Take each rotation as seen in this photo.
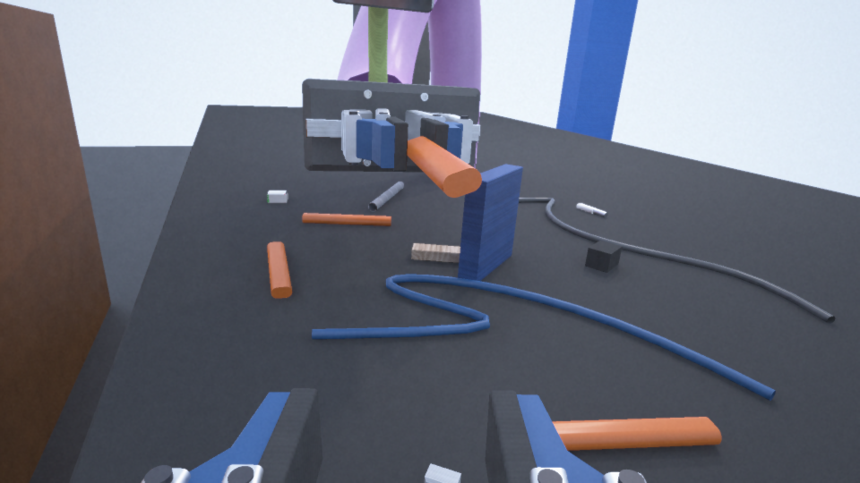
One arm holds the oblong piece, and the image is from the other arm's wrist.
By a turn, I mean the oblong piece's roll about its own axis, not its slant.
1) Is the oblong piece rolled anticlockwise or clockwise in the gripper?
anticlockwise
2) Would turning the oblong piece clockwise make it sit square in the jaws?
yes
